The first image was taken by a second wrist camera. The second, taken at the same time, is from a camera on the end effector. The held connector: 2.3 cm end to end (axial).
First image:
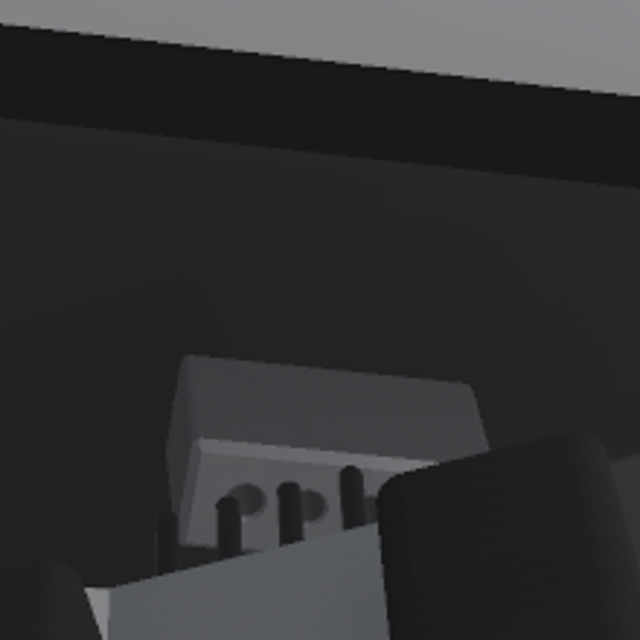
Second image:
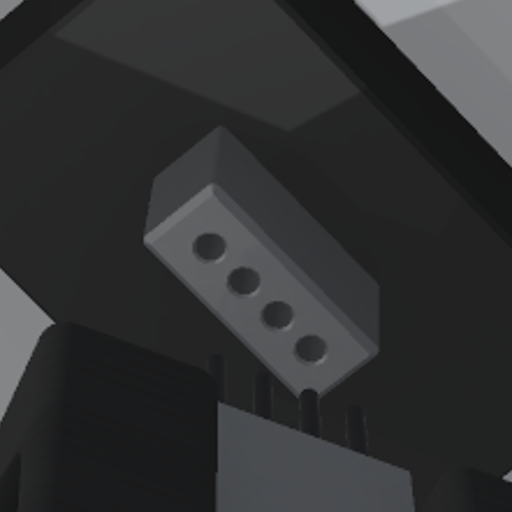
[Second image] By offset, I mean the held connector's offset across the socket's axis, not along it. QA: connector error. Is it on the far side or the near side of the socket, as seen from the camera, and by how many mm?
Far side, 4 mm

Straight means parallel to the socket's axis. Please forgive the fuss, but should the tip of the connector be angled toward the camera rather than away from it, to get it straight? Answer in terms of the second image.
No

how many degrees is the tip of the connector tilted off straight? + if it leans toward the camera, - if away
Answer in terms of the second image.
+1.6°

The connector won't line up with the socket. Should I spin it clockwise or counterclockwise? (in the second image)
Spin it 24.7° clockwise.

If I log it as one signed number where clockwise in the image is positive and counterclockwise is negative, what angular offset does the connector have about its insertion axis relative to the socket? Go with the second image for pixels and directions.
-24.7°

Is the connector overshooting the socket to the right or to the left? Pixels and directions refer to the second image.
right

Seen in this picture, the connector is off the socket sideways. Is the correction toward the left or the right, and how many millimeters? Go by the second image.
Toward the left, 2 mm

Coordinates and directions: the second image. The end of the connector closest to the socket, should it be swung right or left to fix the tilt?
It should be swung right.

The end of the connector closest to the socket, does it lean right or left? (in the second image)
It leans left.
